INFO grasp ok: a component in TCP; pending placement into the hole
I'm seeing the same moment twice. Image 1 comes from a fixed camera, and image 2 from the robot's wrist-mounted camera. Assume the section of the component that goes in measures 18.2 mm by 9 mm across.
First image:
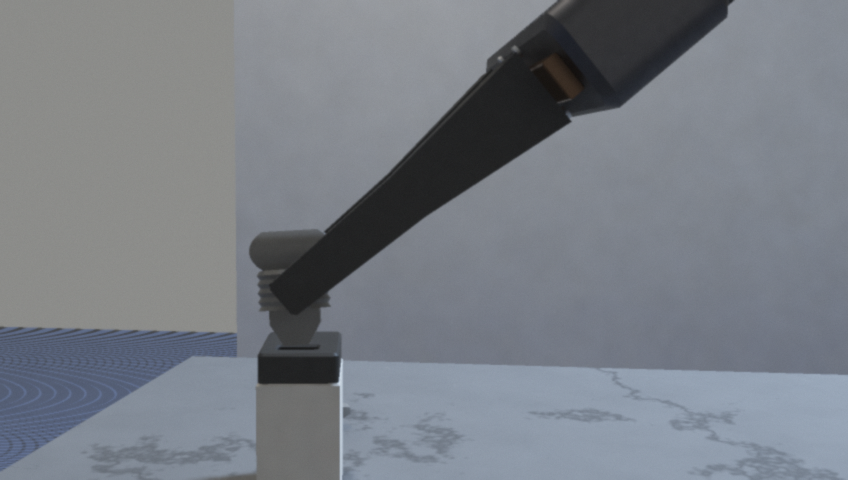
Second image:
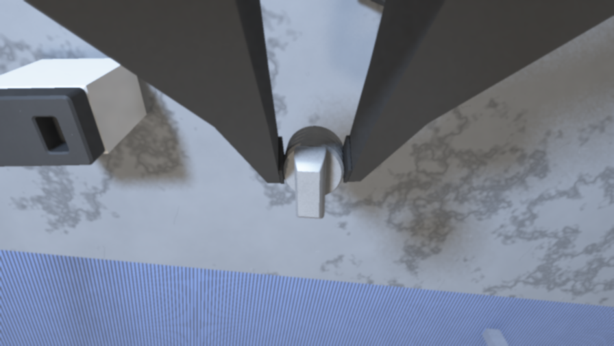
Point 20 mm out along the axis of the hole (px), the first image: (297, 308)
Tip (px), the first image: (297, 344)
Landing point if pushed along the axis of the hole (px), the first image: (297, 423)
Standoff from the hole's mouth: 29.3 mm
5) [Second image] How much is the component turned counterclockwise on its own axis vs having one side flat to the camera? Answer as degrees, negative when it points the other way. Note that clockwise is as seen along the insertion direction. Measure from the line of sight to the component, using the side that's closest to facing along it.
8
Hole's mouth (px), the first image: (297, 347)
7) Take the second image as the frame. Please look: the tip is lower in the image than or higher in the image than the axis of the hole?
Higher
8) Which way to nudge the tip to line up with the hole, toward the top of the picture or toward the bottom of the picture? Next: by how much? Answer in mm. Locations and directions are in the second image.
Down, 10.5 mm
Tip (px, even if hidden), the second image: (317, 138)
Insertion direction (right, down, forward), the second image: [-0.02, -0.51, 0.86]
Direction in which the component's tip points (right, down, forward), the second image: [0.11, -0.56, 0.82]
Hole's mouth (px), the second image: (51, 135)
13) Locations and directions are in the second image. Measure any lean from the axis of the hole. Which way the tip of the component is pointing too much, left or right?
It points too much to the right.
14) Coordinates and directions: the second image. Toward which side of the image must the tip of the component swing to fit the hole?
Left
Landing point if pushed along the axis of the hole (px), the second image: (314, 114)
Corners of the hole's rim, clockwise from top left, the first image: (278, 345), (318, 344), (317, 349), (276, 349)
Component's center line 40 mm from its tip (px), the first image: (290, 235)
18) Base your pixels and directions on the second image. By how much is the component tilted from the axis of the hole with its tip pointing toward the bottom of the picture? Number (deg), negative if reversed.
-4
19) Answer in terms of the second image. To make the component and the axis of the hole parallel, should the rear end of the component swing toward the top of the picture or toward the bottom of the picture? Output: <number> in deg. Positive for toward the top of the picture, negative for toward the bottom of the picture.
4
